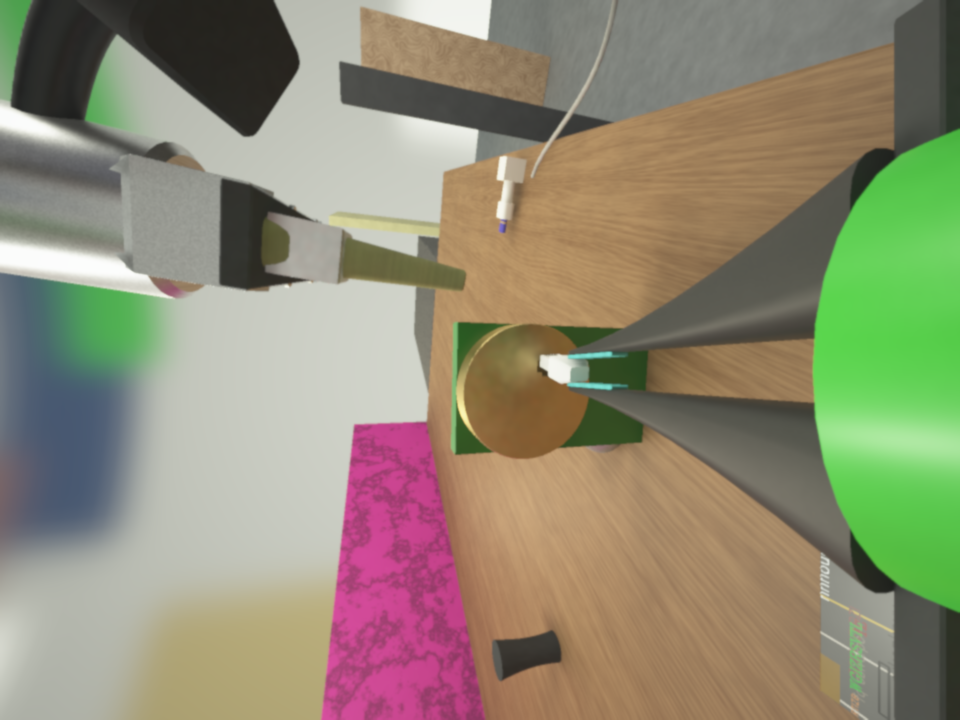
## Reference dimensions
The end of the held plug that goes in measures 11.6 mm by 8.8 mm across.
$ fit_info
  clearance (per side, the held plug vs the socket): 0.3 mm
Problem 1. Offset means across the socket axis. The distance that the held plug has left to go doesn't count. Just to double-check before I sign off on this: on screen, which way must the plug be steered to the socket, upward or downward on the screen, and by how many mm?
Downward, 4 mm
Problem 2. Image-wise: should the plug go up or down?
Down
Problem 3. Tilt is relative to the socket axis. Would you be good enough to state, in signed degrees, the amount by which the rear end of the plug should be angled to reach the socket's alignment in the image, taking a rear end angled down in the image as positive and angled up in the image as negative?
-8°
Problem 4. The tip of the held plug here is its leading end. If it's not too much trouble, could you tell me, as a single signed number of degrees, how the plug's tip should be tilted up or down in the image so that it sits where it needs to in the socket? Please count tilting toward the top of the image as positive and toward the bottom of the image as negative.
-8°
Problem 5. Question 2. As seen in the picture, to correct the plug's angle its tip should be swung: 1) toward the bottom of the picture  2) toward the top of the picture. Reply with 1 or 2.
1
